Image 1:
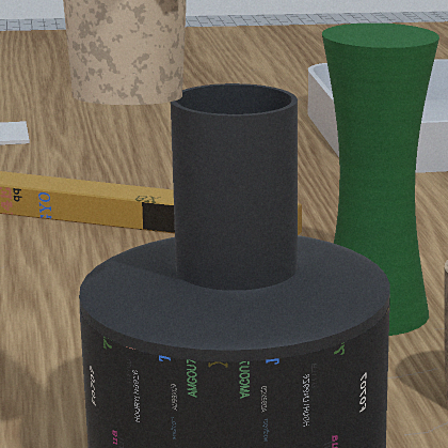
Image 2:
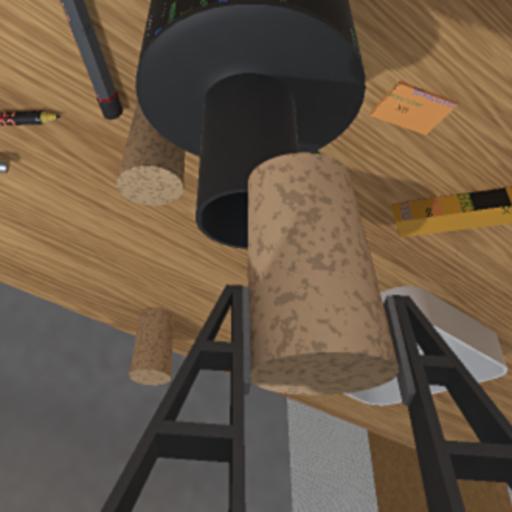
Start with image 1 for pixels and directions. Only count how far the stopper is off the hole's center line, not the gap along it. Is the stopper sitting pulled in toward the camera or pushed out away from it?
Pulled in toward the camera, 12 mm.
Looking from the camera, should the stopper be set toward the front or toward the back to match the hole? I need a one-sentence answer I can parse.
It should be set toward the back.
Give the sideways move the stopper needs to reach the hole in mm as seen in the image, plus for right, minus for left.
+25 mm
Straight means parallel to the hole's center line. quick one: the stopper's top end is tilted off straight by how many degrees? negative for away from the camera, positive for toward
-5°
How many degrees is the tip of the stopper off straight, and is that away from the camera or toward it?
5°, toward the camera
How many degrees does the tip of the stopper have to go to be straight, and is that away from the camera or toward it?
5°, away from the camera
